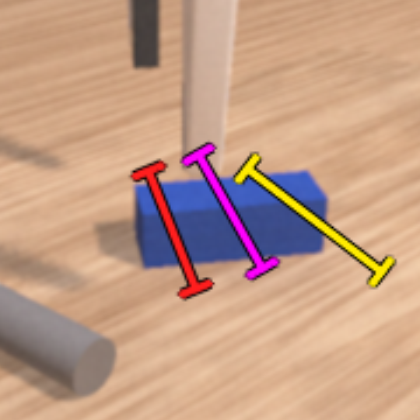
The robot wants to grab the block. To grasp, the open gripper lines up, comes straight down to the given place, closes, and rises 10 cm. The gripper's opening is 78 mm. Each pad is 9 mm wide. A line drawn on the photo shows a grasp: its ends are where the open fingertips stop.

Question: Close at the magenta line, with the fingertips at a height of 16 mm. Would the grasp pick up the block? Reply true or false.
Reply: true
